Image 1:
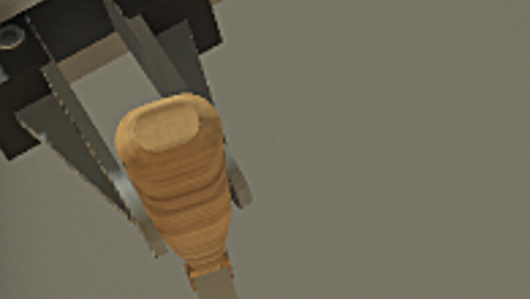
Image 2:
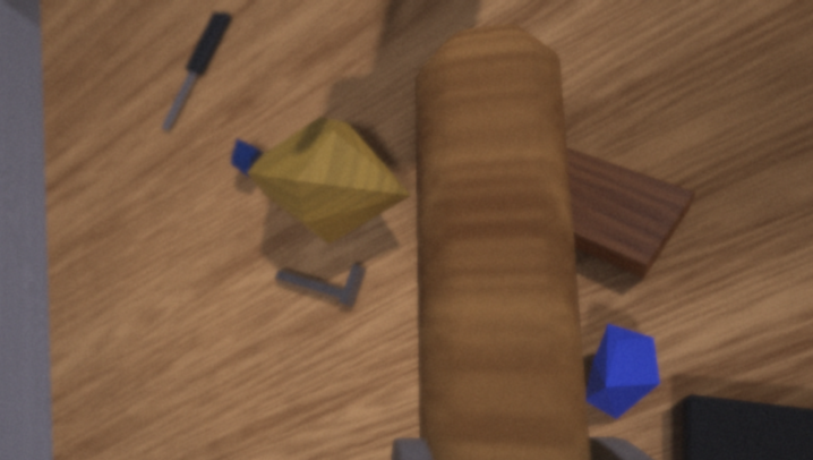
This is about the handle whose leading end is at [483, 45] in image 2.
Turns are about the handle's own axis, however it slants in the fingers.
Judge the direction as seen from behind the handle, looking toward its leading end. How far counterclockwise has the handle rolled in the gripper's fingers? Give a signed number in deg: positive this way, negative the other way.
+13
